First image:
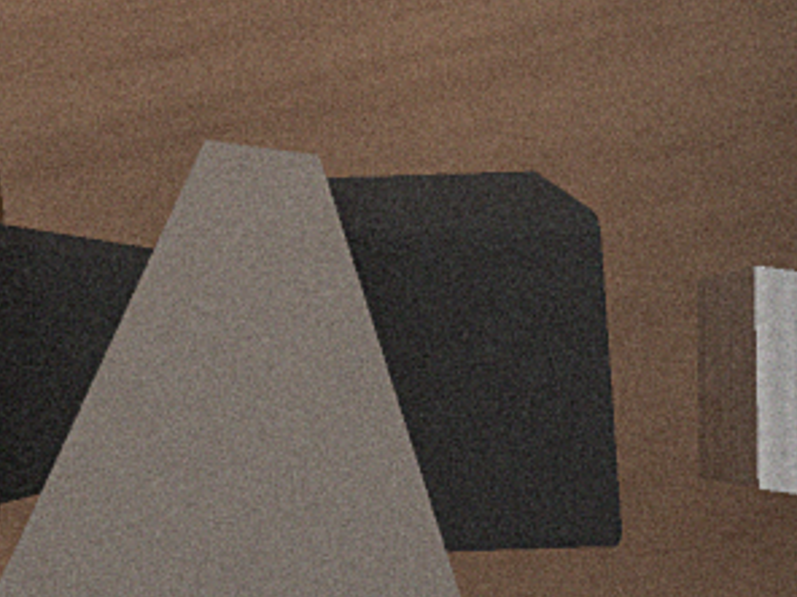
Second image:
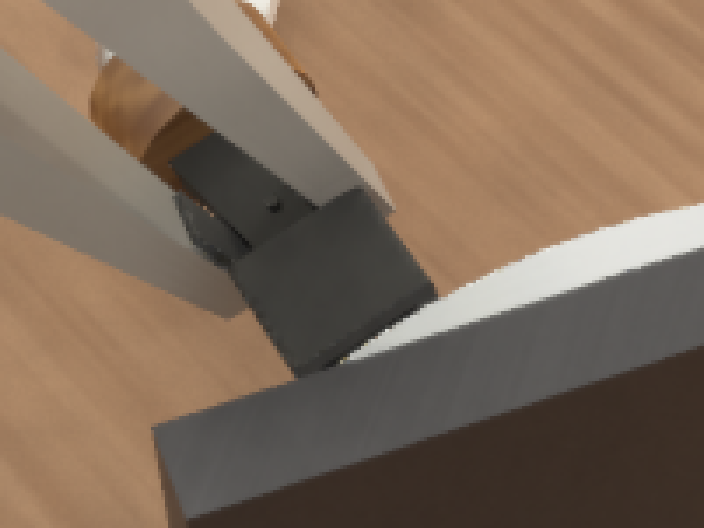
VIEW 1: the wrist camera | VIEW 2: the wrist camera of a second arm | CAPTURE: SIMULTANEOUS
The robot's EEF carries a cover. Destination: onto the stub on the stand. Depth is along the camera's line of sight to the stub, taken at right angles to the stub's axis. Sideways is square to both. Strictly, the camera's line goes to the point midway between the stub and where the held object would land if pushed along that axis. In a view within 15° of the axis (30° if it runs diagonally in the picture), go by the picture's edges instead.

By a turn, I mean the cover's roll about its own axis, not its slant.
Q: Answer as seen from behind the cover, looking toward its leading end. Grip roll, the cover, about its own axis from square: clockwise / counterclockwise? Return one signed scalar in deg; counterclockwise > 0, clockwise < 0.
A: 14
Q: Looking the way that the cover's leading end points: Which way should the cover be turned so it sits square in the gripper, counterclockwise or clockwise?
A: Clockwise
